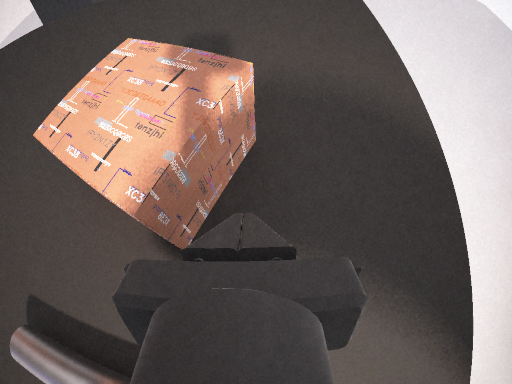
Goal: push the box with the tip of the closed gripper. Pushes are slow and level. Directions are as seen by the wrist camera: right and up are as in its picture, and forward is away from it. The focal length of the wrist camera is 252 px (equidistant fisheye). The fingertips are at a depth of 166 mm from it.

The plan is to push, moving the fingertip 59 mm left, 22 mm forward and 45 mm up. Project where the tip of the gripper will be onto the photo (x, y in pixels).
(170, 158)

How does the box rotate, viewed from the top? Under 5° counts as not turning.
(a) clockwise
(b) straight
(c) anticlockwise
b
